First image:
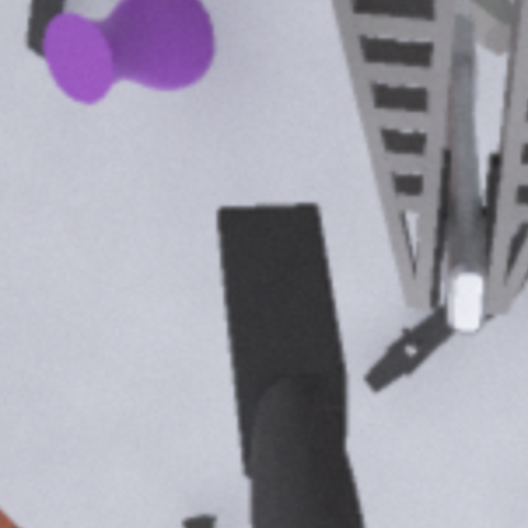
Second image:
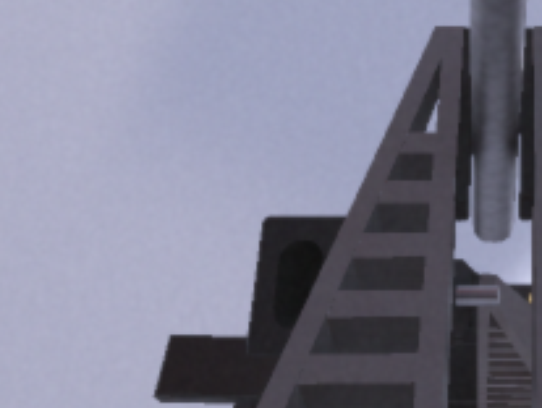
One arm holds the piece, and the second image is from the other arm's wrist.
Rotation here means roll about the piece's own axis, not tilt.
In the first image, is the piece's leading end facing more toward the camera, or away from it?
Away
